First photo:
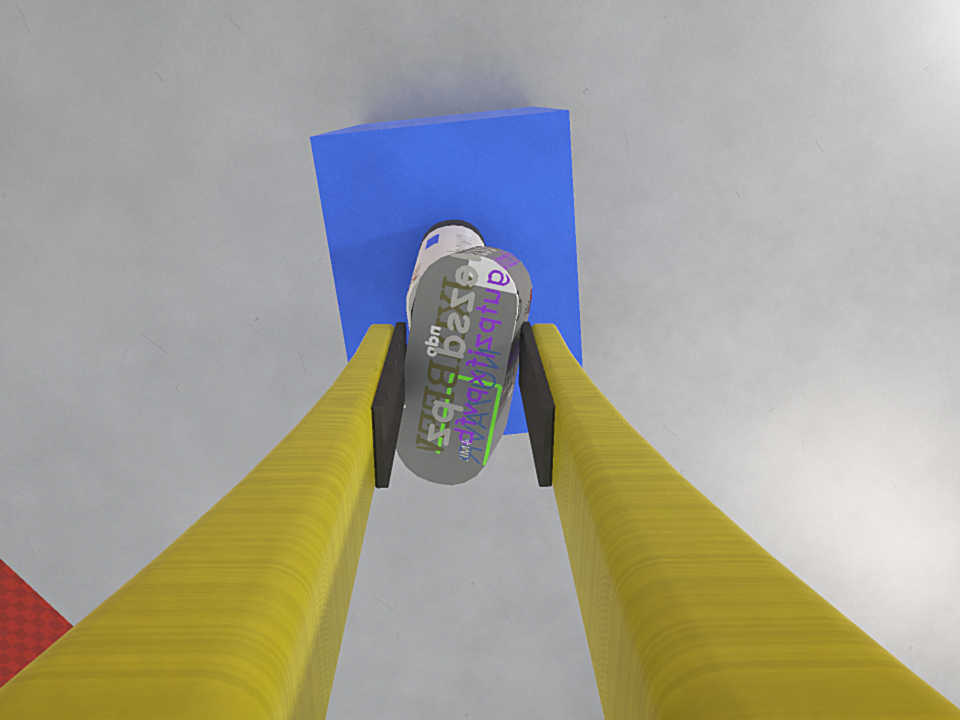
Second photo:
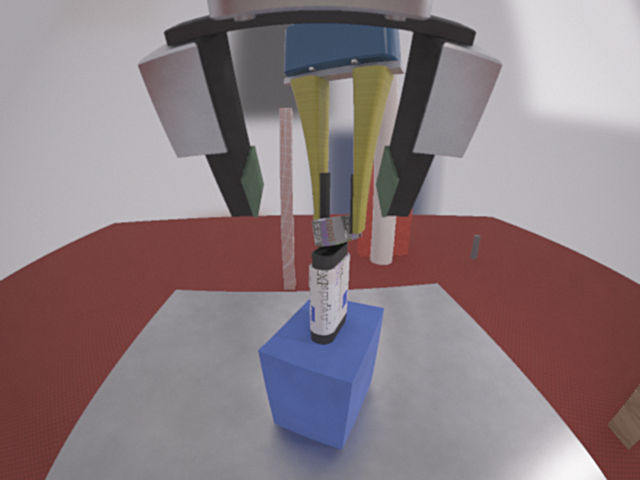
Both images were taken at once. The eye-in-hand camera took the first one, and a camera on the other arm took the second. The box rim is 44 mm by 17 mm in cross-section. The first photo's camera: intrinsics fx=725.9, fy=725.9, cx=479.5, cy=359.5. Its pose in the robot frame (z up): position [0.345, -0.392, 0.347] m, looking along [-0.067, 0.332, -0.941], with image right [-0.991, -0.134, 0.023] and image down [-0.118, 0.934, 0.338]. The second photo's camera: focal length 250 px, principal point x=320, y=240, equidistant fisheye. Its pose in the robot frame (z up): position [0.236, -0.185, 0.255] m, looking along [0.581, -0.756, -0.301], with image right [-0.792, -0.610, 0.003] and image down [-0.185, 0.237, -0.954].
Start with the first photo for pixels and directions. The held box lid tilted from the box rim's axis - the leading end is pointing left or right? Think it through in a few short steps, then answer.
Leading end at x=474, y=352
10 mm back along its center line: x=464, y=363
If it were straight, that would be at x=475, y=368
The difference has a component of 11.5 px left
At about 4.83 px/mm, that's 11.5 / 4.83 = 2.4 mm
Its rear end leans asin(2.4 / 10) = 14° that way, so its leading end points right
Answer: right
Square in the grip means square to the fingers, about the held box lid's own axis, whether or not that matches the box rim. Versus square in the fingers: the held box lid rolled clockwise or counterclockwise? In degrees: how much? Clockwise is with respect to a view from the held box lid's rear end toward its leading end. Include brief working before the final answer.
Across its leading end, its midline runs from x=431, y=342 to x=519, y=363
Square in the fingers, that would run from x=431, y=350 to x=519, y=355
So it's rolled about 10° clockwise
Answer: clockwise, 10°
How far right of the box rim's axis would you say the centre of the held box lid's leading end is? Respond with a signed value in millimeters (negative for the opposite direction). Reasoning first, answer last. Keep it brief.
Leading end at x=474, y=352, box rim at x=456, y=377
Gap along the axis ≈ 3.7 mm
Pushed straight on, it lands at x=474, y=347
Its miss has a component of 19.0 px right
Scale that way ≈ 4.42 px/mm
Offset = 19.0 / 4.42 = 4.3 mm
Answer: 4.3
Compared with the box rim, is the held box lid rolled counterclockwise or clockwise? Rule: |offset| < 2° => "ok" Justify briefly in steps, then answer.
Across its leading end, its midline runs from x=431, y=342 to x=519, y=363
Matched to the box rim, that would run from x=431, y=354 to x=519, y=351
So it's rolled about 15° clockwise
Answer: clockwise
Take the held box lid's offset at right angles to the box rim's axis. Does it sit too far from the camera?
No.
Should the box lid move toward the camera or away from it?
away
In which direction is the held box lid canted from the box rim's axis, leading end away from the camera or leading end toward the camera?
away
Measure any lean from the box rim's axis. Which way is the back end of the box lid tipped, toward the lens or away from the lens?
Toward the lens
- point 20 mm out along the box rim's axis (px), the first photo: x=455, y=412
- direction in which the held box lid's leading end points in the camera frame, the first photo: [0.22, -0.22, 0.95]
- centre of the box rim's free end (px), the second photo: x=330, y=247
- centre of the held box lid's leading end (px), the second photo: x=340, y=241
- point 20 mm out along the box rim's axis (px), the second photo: x=331, y=221
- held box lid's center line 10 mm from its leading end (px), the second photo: x=338, y=228
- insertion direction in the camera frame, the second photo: [0.00, 0.95, 0.30]
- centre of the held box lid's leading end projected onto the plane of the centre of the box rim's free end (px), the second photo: x=339, y=245
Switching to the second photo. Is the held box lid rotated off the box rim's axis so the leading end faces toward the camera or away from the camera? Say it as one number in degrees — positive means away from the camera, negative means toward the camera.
-12
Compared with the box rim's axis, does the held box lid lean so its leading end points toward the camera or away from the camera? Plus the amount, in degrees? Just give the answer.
toward, 12°
